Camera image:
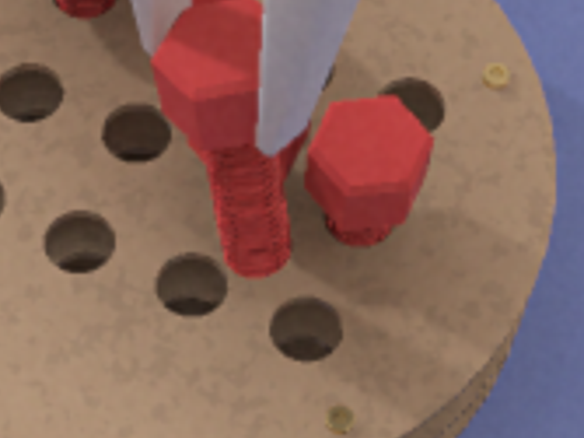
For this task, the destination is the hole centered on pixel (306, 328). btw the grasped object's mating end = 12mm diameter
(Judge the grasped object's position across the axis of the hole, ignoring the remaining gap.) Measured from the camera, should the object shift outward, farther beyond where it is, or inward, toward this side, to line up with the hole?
Inward
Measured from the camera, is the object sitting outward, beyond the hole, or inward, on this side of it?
Outward
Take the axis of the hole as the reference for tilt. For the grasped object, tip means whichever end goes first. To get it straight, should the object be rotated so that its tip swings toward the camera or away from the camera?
Away from the camera
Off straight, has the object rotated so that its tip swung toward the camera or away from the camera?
Toward the camera
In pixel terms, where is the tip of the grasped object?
(258, 252)
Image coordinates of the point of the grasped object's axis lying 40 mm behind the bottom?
(228, 79)
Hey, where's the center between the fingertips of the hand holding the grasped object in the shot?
(224, 90)
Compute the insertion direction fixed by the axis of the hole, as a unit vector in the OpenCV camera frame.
[0.02, 0.31, 0.95]
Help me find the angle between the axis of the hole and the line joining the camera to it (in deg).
29°
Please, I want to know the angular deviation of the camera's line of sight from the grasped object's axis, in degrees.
40°
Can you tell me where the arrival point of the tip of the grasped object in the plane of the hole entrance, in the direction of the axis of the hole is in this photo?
(256, 286)
